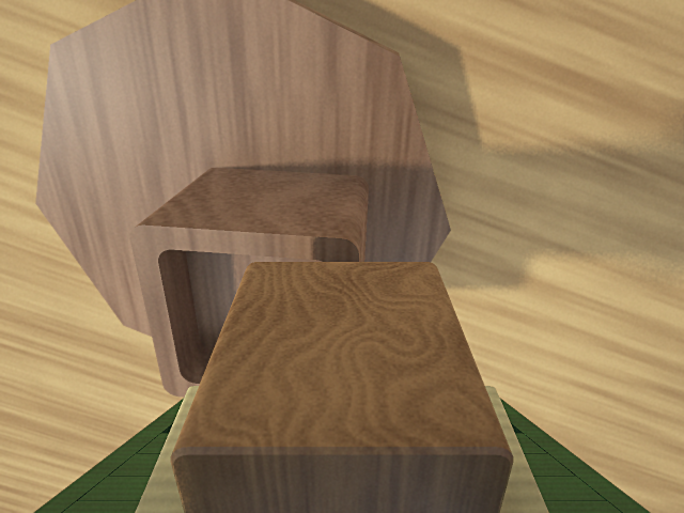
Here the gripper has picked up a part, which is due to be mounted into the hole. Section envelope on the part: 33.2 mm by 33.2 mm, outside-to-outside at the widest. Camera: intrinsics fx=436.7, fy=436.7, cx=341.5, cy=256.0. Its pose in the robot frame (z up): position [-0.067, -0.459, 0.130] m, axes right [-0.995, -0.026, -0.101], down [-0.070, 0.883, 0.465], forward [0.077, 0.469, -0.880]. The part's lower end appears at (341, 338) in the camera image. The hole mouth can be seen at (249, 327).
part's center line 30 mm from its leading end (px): (341, 485)
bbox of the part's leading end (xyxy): [248, 262, 435, 401]
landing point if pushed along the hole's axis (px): (346, 312)
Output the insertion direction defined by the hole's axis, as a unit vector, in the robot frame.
[0.00, 0.00, -1.00]
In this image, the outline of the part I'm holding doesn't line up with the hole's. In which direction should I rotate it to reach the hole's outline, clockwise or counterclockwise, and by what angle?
Clockwise, 2°.
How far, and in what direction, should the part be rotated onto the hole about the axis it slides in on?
2 degrees clockwise
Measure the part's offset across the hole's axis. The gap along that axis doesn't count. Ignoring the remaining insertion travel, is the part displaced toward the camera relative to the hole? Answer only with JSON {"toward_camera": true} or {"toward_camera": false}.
{"toward_camera": true}
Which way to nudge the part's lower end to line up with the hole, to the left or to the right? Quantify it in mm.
left, 18 mm
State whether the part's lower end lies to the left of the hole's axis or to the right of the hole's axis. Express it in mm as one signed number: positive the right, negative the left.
18
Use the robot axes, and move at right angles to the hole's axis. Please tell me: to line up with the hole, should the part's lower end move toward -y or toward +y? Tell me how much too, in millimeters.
+y, 6 mm
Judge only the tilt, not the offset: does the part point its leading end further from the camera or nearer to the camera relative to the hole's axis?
further
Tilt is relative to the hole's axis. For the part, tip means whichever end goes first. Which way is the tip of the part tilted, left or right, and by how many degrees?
Left, 5 degrees
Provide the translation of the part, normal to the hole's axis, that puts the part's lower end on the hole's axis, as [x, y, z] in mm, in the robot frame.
[20.8, 6.1, 0.0]
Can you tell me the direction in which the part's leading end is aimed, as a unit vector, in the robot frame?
[0.10, 0.01, -0.99]
